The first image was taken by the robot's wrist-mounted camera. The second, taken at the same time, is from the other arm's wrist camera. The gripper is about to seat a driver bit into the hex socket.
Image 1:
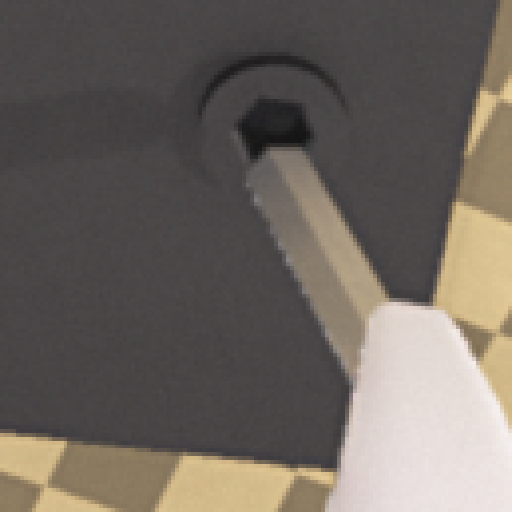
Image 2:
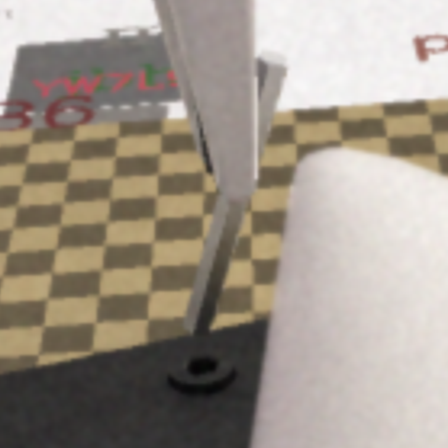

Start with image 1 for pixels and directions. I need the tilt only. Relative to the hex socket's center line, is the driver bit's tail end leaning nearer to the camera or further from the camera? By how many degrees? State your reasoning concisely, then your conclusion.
Tip at (277, 173)
10 mm back along its center line: (318, 246)
If it were straight, that would be at (281, 231)
The difference has a component of 21.5 px further from the camera
At about 11.83 px/mm, that's 21.5 / 11.83 = 1.8 mm
Its tail end leans asin(1.8 / 10) = 10° that way, so its tip points nearer to the camera
Answer: 10° further
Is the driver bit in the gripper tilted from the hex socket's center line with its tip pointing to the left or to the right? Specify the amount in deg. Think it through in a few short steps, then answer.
Tip at (277, 173)
10 mm back along its center line: (318, 246)
If it were straight, that would be at (281, 231)
The difference has a component of 35.1 px to the right
At about 13.32 px/mm, that's 35.1 / 13.32 = 2.6 mm
Its tail end leans asin(2.6 / 10) = 15° that way, so its tip points to the left
Answer: 15° left
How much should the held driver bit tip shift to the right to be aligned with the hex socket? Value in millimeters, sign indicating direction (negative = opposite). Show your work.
Tip at (277, 173), hex socket at (274, 135)
Gap along the axis ≈ 7.7 mm
Pushed straight in, it lands at (274, 133)
Its miss has a component of 0.5 px to the right
Scale that way ≈ 12.24 px/mm
Offset = 0.5 / 12.24 = 0.0 mm
Answer: 0.0
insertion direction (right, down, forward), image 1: [-0.07, -0.46, 0.88]
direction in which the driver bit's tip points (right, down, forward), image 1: [-0.34, -0.58, 0.74]
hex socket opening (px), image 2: (201, 365)
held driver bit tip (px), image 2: (196, 328)
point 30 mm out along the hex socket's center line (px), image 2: (185, 216)
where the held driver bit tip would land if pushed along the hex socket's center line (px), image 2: (200, 364)
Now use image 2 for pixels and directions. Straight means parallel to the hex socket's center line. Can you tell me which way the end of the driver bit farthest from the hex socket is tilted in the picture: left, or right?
Right
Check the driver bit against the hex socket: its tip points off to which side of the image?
Left
